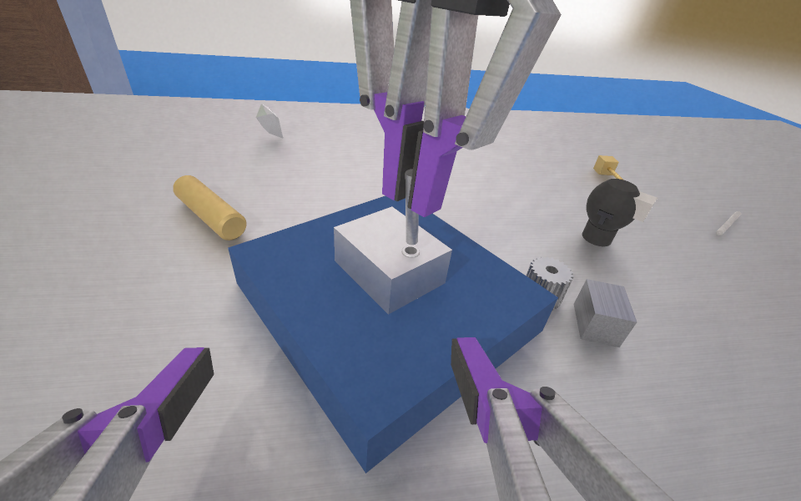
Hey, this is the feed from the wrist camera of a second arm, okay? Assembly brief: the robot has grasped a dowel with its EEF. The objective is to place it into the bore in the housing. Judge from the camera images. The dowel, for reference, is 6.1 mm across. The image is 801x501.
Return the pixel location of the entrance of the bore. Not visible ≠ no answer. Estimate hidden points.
(410, 250)
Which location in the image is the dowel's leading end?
(412, 241)
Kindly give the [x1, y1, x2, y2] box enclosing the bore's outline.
[404, 246, 417, 254]
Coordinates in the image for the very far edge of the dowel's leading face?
(412, 237)
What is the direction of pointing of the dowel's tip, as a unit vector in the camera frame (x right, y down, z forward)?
[0.02, 0.73, 0.68]
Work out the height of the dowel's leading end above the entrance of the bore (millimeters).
6.1 mm
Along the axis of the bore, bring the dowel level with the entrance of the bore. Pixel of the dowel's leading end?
(410, 250)
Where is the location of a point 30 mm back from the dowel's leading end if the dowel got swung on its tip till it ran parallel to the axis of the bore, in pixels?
(418, 188)
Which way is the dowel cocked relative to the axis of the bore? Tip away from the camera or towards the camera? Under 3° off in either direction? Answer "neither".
away
